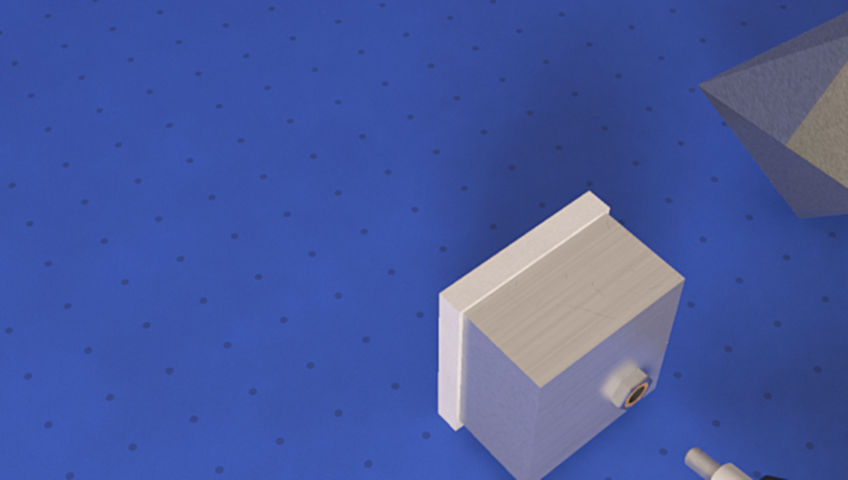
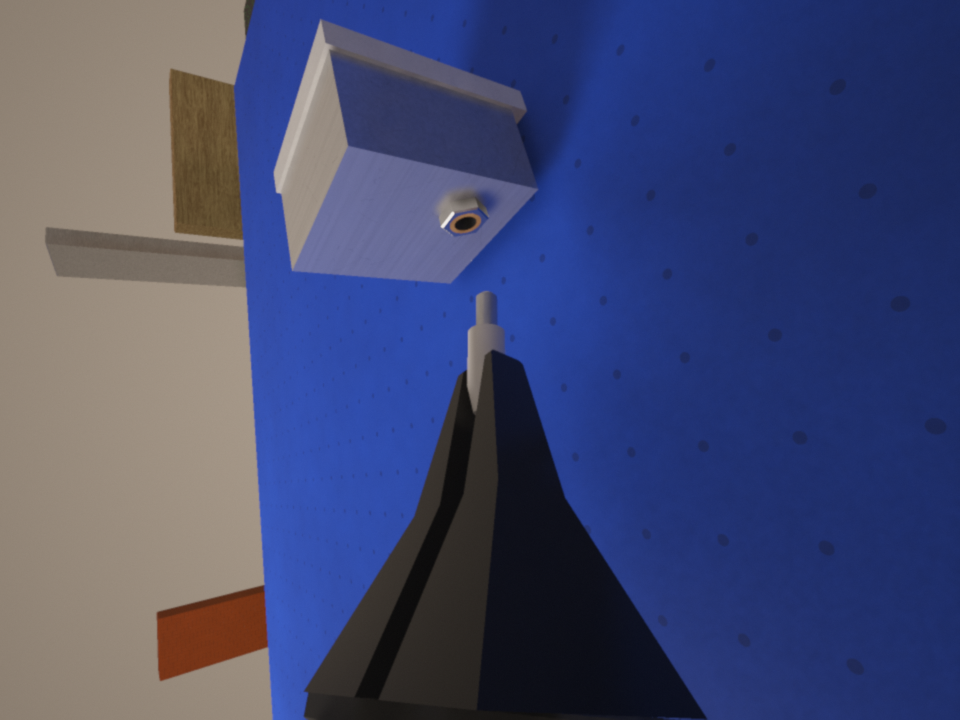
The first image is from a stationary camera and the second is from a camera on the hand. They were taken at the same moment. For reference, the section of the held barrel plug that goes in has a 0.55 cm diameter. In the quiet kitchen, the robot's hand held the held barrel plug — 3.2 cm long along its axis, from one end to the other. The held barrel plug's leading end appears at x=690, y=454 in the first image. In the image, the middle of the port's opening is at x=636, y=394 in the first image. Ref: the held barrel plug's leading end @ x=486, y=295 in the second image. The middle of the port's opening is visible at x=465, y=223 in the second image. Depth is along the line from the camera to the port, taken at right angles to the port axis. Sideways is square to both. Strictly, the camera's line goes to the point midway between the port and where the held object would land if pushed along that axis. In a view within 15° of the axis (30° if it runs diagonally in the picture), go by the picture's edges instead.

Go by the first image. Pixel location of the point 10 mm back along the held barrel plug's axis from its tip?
x=718, y=476
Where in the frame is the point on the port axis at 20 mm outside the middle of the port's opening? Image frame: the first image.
x=691, y=445
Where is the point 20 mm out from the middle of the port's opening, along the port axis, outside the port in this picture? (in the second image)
x=483, y=288
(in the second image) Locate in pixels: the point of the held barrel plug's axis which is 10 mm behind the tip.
x=486, y=329
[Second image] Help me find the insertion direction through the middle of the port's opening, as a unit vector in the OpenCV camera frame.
[-0.23, -0.92, 0.32]
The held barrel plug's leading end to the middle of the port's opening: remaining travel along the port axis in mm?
21 mm
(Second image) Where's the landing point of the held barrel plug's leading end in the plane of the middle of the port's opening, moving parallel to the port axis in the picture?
x=468, y=227
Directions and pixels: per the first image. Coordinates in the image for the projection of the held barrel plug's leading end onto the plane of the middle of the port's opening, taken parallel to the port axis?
x=632, y=400
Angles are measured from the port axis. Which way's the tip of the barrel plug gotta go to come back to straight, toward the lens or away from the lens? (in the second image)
Toward
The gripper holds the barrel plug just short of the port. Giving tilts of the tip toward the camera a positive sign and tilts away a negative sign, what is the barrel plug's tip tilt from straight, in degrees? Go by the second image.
-7.7°
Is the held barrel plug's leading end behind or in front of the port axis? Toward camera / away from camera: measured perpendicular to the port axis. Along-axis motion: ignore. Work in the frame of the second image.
Behind
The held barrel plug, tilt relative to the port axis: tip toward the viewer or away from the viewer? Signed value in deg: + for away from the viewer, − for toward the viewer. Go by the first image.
14.5
